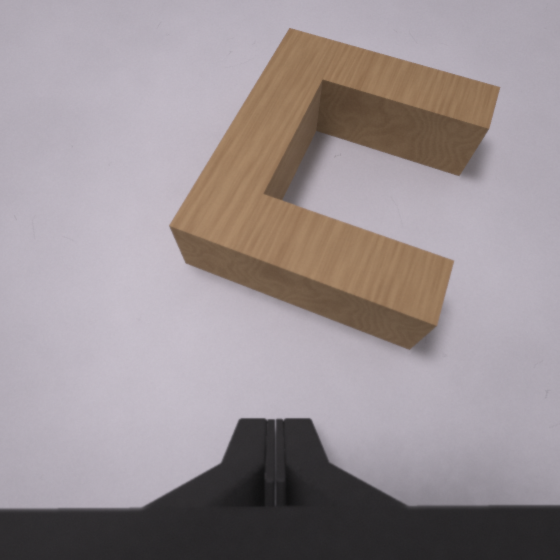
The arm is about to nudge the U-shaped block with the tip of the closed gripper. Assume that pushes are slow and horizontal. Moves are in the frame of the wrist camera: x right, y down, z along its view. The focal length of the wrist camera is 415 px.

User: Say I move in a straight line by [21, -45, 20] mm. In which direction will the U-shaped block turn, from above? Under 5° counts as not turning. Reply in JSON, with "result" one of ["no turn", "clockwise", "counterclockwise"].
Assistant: {"result": "counterclockwise"}

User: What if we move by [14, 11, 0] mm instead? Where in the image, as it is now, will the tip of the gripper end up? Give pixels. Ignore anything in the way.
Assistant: [330, 484]

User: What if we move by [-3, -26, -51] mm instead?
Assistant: [247, 384]

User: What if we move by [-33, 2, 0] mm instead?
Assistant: [139, 449]
